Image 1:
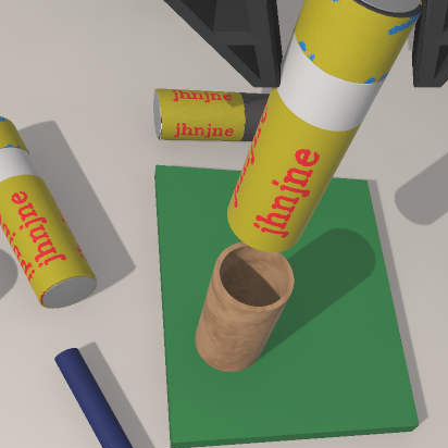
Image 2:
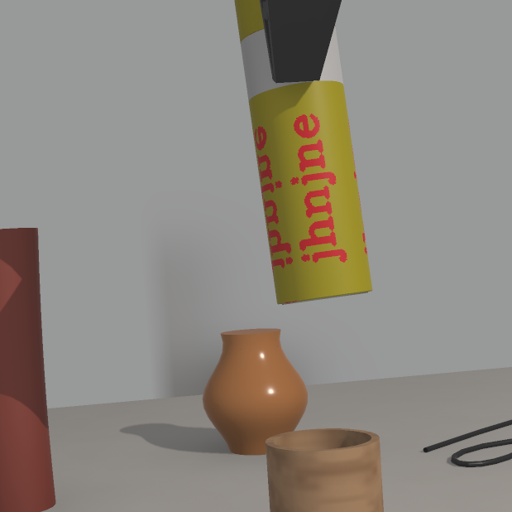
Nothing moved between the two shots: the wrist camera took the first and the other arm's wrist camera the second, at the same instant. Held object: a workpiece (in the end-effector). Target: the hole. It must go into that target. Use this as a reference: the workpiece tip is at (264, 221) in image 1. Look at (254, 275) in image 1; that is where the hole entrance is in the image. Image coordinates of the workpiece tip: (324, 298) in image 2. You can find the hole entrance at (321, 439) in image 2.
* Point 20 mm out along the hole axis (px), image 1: (270, 235)
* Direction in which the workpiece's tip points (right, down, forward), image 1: [-0.37, 0.48, 0.80]
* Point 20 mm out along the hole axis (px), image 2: (315, 338)
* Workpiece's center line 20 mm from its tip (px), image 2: (310, 195)
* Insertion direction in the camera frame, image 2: [0.07, 1.00, 0.06]
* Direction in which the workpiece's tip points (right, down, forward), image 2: [0.14, 0.99, 0.00]
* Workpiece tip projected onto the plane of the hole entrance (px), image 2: (333, 441)
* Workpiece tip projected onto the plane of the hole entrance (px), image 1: (243, 279)
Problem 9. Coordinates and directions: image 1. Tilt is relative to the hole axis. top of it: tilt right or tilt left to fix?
left
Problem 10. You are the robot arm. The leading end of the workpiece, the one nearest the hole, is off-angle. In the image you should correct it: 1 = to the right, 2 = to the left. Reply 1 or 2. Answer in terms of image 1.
1
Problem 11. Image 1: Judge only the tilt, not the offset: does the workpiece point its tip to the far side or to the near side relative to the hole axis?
Near side
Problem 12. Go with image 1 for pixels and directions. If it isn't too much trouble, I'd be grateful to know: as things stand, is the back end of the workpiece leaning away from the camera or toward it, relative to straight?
Away
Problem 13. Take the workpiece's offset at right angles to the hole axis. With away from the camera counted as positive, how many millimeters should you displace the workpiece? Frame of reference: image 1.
2.4 mm
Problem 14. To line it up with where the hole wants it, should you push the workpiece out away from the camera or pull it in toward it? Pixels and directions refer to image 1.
Push out
